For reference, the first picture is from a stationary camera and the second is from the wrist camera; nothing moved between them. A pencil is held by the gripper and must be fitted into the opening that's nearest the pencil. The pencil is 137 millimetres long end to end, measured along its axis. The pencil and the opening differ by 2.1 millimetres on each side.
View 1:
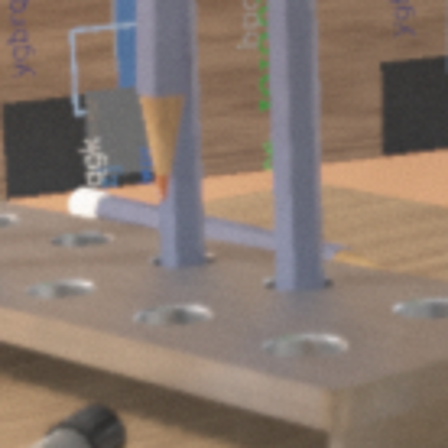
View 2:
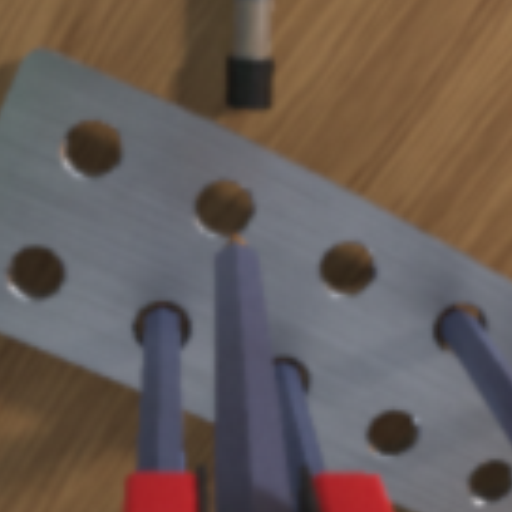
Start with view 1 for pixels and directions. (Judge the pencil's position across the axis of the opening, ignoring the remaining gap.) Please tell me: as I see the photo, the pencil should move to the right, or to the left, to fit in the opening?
To the right
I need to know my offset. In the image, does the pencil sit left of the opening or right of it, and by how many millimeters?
Left of it, 0.9 mm
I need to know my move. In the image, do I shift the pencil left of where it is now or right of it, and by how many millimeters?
Right of it, 0.9 mm
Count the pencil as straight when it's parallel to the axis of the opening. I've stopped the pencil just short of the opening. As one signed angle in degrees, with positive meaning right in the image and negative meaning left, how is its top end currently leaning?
2.2°
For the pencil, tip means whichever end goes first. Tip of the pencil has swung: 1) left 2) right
1
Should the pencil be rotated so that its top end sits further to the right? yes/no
no
